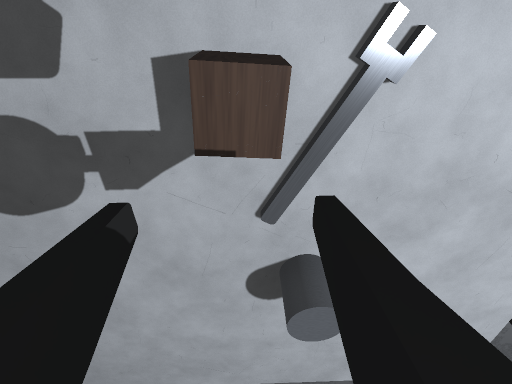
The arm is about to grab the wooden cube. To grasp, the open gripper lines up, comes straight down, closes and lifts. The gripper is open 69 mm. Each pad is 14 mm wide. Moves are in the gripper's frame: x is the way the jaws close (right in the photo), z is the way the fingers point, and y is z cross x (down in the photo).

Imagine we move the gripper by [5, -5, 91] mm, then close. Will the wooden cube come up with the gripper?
Yes

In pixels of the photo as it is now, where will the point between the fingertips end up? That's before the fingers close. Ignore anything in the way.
[240, 123]

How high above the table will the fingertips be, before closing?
17 mm

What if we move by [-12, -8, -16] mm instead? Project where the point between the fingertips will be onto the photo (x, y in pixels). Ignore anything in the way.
[182, 223]

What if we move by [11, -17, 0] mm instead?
[253, 172]

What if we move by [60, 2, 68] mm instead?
[330, 144]

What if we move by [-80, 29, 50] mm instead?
[98, 205]

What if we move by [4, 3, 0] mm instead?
[235, 217]

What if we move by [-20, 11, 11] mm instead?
[184, 220]

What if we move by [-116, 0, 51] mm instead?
[14, 163]

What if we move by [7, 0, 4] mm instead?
[243, 205]
